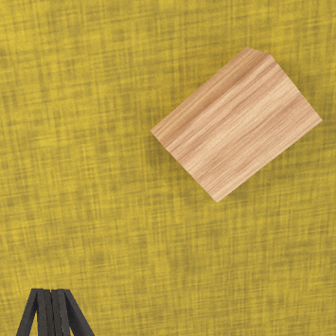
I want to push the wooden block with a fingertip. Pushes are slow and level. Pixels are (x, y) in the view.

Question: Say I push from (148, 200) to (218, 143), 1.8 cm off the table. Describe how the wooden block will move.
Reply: It slides along with almost no turn.
